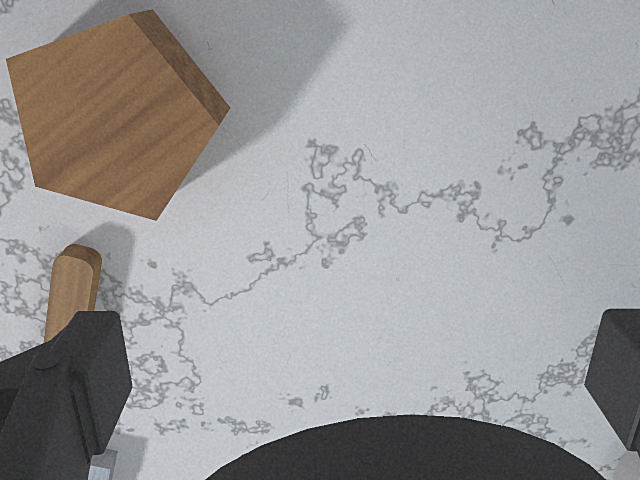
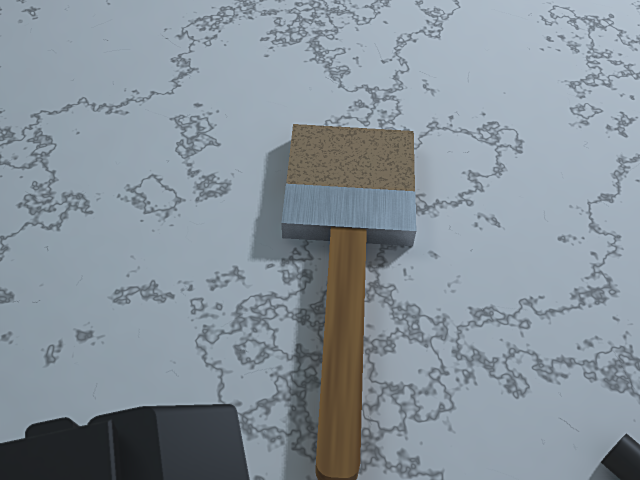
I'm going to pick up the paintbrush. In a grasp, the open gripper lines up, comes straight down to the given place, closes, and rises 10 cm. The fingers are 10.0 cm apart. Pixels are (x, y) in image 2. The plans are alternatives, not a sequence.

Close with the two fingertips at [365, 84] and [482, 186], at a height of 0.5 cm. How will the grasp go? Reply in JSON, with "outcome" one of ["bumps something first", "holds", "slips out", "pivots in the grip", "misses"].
{"outcome": "slips out"}

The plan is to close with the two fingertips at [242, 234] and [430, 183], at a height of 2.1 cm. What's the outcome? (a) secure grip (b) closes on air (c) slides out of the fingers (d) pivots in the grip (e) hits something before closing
b

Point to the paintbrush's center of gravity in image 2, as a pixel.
[348, 233]

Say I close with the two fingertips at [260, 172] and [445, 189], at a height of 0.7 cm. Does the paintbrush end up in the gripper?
Yes.

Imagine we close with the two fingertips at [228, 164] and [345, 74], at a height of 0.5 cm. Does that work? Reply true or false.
false

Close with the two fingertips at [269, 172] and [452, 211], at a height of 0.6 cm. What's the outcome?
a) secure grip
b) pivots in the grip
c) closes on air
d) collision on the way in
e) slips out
a

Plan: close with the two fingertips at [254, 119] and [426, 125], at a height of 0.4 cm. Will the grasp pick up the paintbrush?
No.

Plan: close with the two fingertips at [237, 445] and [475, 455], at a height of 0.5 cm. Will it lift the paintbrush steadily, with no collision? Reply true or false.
true

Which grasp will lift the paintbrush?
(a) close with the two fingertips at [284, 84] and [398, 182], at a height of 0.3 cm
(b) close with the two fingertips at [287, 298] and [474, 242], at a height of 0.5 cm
(b)

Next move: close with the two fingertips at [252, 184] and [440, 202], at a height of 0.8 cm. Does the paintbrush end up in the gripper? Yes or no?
Yes

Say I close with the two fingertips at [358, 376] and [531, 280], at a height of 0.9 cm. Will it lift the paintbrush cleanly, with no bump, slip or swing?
No.
